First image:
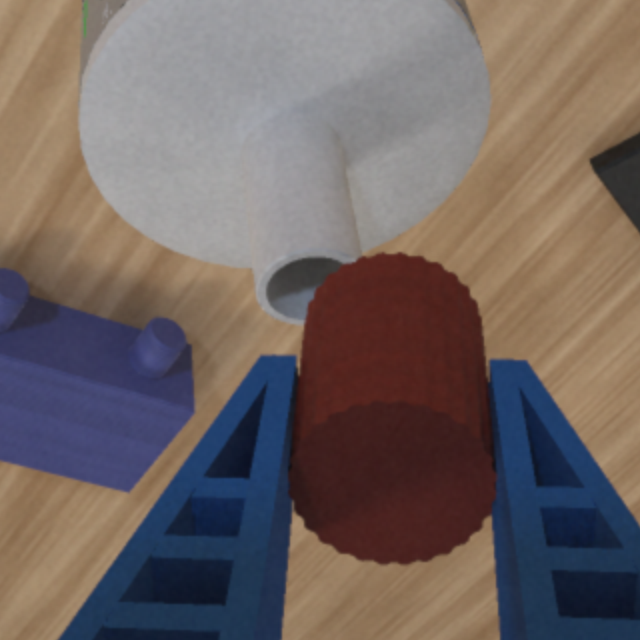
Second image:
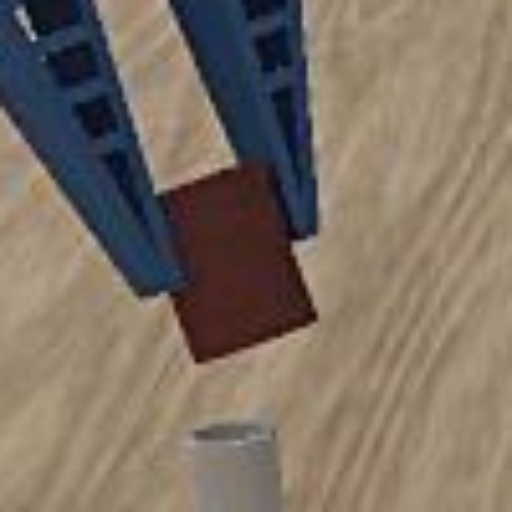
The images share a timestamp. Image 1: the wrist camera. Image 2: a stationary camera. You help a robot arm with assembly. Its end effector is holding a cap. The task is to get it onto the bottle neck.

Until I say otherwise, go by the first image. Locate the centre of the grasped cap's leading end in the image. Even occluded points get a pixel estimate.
[393, 328]
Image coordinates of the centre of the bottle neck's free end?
[311, 289]
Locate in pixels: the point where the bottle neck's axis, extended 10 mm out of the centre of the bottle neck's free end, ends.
[324, 371]
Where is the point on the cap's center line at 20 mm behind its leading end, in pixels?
[391, 480]
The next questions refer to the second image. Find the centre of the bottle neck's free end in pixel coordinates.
[230, 432]
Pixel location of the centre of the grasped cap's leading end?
[256, 342]
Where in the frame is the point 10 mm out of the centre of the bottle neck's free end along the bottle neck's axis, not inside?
[222, 350]
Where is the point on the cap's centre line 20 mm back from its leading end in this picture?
[198, 184]
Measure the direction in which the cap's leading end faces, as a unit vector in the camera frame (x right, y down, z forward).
[0.35, 0.94, 0.01]
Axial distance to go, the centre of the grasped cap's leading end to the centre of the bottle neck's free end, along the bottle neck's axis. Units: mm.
9 mm
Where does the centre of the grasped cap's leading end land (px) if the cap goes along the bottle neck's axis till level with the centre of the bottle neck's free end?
[264, 416]
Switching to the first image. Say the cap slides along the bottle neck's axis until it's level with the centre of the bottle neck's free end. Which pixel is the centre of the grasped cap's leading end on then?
[377, 253]
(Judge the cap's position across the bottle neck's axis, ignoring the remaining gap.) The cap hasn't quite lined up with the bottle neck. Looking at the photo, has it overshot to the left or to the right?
It has overshot to the right.
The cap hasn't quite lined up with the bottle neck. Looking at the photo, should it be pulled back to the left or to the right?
It should be pulled back to the left.
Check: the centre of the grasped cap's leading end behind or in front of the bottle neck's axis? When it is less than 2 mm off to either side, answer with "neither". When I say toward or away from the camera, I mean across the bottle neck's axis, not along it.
in front
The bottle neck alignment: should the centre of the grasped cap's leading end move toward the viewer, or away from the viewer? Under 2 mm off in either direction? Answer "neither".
away
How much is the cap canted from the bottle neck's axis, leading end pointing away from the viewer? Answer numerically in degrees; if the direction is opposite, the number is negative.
16
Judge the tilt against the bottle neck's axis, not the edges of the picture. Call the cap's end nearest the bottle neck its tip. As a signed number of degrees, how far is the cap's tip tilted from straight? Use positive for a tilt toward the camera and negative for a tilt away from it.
-16°
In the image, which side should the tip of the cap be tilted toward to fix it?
Left
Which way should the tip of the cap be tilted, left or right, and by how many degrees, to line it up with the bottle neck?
Left, 7 degrees
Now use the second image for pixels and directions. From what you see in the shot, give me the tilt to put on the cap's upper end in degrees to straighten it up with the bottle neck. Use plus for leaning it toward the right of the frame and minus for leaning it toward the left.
15°
